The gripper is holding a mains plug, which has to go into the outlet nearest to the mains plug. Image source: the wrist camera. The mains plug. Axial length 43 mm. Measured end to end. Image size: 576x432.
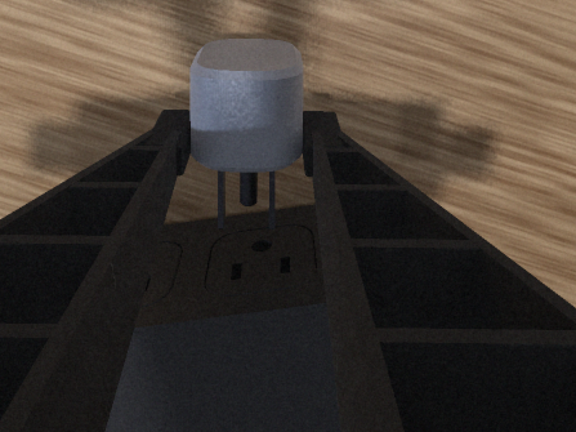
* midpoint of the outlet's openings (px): x=261, y=257
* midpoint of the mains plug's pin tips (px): x=247, y=213
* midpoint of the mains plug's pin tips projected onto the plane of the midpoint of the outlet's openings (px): x=255, y=260
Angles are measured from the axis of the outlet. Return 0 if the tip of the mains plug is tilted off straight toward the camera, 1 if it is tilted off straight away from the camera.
1
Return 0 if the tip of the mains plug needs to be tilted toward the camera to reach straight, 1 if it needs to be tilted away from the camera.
0
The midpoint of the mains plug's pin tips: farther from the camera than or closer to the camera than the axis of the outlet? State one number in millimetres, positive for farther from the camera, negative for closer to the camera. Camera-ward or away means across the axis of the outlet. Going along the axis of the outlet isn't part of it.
-1.1
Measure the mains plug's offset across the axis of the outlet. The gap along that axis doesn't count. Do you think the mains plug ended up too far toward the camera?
Yes
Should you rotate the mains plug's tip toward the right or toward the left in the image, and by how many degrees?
Toward the right, 9°
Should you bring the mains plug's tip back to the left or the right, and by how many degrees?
The right, 9°
